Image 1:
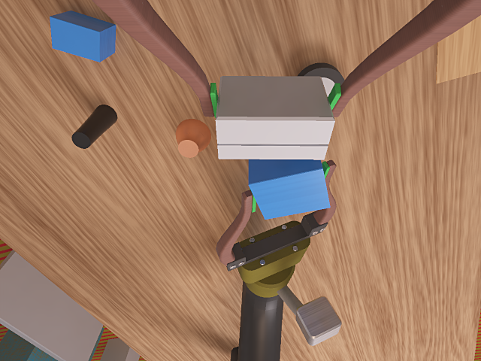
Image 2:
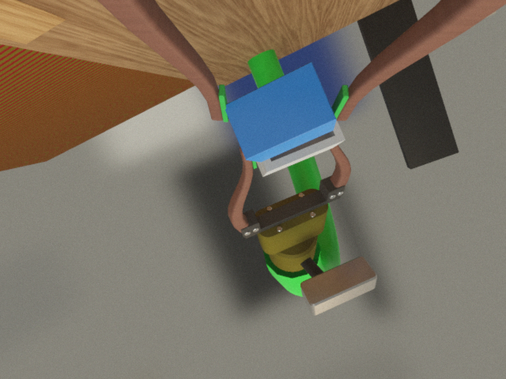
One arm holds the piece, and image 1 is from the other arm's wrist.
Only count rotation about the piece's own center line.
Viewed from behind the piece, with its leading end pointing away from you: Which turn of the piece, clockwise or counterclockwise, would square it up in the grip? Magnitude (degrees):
Clockwise, 23 deg
